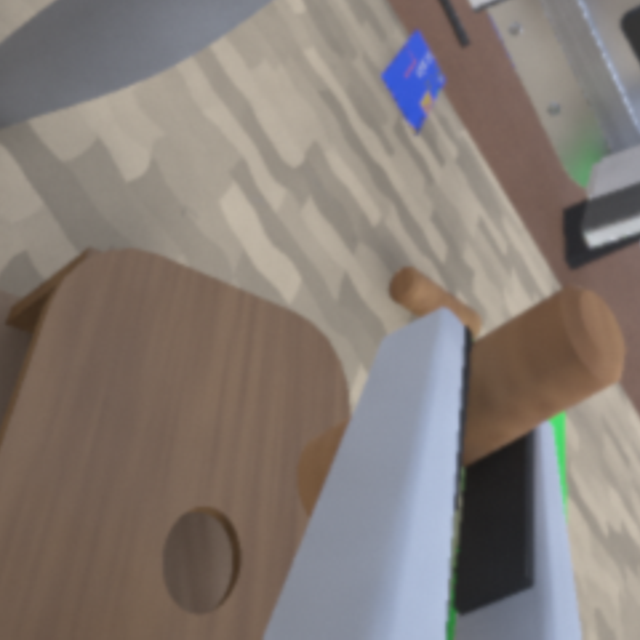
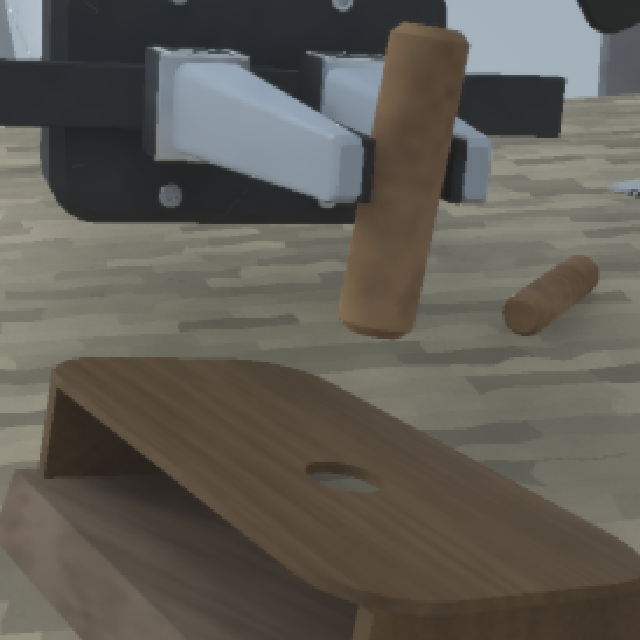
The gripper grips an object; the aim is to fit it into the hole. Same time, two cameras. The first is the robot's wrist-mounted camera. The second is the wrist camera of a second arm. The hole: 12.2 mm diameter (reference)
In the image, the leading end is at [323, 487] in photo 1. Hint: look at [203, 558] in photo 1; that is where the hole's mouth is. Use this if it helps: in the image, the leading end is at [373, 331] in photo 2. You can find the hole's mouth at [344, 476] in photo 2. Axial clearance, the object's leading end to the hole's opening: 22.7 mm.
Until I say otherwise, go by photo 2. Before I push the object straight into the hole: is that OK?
Yes. It's lined up and straight, so push it straight in.
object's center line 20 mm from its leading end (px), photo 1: [441, 418]
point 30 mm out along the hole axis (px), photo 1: [365, 464]
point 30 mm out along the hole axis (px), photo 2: [382, 282]
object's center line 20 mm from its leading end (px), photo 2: [399, 197]
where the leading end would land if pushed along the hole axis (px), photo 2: [345, 476]
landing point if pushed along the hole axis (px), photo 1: [203, 556]

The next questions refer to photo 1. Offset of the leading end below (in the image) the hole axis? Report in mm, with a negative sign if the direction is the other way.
-0.2
